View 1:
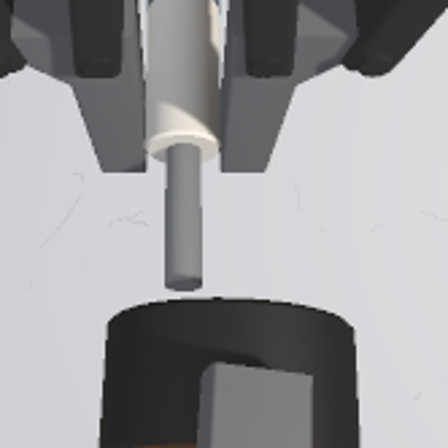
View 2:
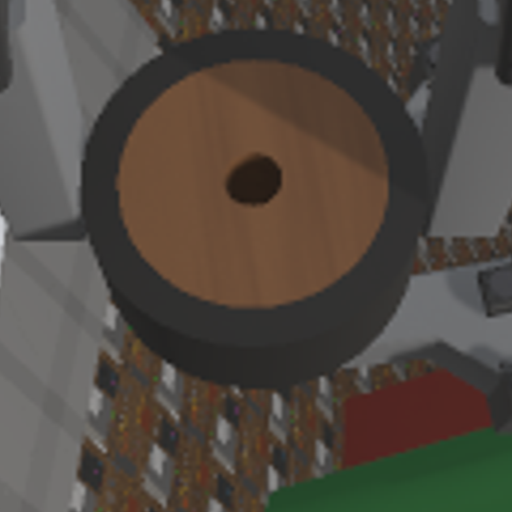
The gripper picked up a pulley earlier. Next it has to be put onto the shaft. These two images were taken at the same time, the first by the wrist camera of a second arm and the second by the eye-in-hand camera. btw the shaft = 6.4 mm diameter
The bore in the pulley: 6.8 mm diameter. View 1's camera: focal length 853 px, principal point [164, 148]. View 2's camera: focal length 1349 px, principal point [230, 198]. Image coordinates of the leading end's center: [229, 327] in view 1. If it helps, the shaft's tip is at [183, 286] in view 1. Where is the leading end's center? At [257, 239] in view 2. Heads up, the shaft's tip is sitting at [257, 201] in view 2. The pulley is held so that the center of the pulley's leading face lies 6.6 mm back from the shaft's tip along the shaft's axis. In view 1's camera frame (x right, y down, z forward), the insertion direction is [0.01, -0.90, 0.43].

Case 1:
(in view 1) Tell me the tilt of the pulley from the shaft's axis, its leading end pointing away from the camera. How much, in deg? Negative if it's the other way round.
-1
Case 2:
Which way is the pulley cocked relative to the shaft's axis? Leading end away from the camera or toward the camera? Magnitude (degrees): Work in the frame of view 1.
Toward, 1°
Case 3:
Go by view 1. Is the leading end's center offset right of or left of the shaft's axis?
Right
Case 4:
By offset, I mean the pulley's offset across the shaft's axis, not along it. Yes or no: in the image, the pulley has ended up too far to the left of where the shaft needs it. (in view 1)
No
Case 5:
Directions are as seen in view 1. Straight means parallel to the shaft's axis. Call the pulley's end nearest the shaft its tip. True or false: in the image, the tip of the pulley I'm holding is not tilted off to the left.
True
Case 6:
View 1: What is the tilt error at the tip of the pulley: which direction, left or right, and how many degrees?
Right, 2°
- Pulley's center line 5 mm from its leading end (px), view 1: [229, 357]
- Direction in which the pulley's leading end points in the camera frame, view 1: [0.04, -0.91, 0.41]
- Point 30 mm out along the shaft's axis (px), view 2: [256, 110]
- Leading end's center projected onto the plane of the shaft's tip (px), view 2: [257, 255]
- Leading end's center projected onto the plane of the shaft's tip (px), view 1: [228, 288]
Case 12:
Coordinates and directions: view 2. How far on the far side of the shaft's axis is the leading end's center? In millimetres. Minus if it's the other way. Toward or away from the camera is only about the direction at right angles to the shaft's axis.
-7.7
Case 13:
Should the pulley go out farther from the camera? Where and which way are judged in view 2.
Yes
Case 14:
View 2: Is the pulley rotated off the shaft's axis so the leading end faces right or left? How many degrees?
Right, 2°
